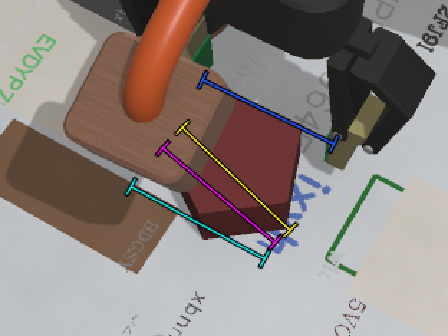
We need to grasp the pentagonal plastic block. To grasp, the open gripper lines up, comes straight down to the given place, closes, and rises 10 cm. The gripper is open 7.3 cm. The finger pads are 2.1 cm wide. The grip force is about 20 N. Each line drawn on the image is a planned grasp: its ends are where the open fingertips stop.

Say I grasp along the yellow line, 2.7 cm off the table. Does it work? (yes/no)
yes
